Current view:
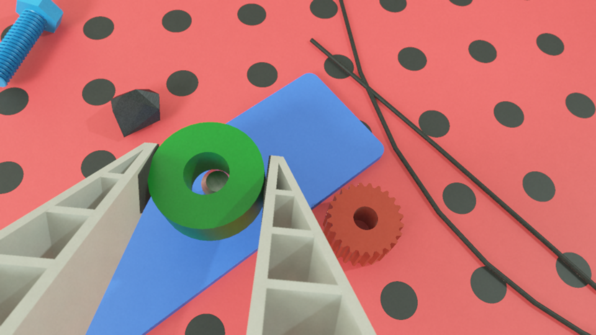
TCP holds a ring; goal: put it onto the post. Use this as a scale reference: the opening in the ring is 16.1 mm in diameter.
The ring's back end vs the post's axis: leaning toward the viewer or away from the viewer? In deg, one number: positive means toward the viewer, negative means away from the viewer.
1

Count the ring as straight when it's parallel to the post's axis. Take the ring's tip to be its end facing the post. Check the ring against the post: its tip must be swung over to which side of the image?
Left

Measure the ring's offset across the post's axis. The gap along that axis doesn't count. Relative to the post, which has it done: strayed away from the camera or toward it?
toward

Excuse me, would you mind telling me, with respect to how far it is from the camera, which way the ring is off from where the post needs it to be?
Too near the camera

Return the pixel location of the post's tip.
(217, 180)

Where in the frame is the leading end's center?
(213, 189)

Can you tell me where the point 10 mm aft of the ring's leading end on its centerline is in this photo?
(209, 179)

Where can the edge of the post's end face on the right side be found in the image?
(228, 178)

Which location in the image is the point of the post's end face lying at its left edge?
(206, 183)

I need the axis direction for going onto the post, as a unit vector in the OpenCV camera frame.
[-0.06, 0.42, 0.90]

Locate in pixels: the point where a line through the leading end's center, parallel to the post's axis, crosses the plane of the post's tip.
(214, 191)

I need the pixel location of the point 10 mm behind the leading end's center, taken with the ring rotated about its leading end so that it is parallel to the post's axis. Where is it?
(210, 178)
